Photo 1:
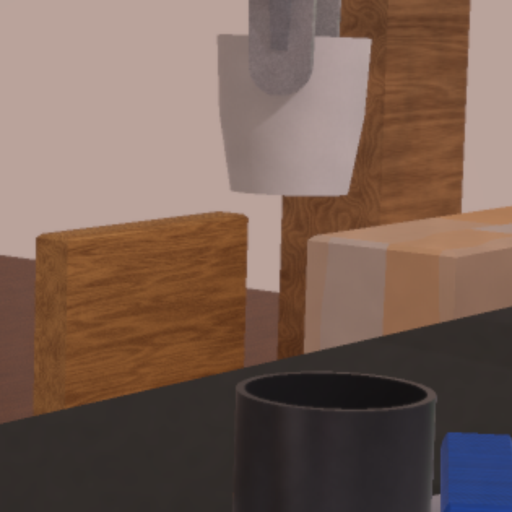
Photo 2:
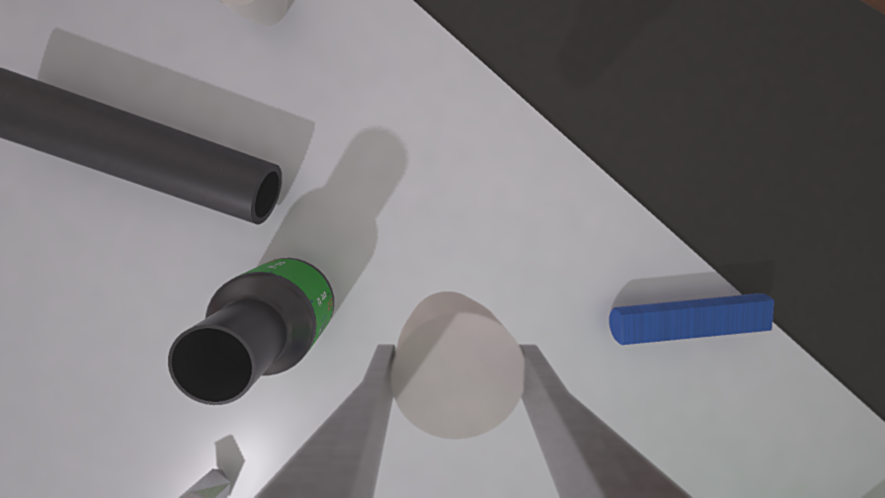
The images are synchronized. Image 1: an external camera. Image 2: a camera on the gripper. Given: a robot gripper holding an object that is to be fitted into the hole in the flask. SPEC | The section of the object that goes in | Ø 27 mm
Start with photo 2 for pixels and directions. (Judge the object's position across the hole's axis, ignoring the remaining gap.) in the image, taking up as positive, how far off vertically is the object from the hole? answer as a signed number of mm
+21 mm
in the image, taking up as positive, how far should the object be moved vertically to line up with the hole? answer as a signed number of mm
-21 mm
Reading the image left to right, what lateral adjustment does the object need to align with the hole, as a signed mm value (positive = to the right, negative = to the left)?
-80 mm
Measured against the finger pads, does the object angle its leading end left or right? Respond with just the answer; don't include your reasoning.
Left
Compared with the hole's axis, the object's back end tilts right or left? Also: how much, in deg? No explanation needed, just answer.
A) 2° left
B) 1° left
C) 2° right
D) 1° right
C
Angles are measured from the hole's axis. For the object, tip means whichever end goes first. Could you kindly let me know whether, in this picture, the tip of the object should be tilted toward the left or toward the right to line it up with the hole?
The tip should be tilted toward the right.
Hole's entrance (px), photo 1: [335, 390]
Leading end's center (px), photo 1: [288, 191]
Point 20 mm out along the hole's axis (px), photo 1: [340, 257]
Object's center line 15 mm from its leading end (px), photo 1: [291, 111]
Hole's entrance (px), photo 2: [211, 365]
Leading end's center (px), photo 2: [446, 328]
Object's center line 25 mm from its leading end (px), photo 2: [457, 369]
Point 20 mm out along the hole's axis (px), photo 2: [173, 397]
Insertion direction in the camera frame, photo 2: [-0.02, -0.17, 0.98]
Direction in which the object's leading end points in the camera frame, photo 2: [-0.07, -0.17, 0.98]
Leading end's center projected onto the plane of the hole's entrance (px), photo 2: [443, 305]
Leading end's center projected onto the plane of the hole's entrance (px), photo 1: [285, 303]
